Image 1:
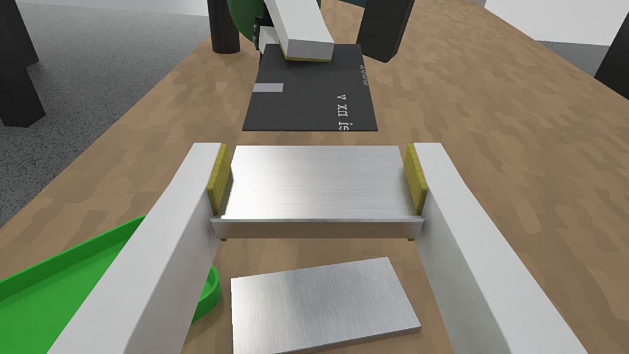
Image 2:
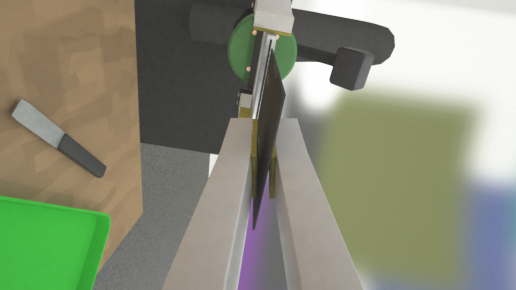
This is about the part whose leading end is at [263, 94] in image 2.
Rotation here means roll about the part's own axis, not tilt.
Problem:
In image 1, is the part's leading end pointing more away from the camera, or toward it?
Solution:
Toward

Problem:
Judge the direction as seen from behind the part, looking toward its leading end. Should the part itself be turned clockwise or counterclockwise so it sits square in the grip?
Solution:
Counterclockwise

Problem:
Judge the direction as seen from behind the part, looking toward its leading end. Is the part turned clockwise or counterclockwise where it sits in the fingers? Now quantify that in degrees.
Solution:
Clockwise, 10°
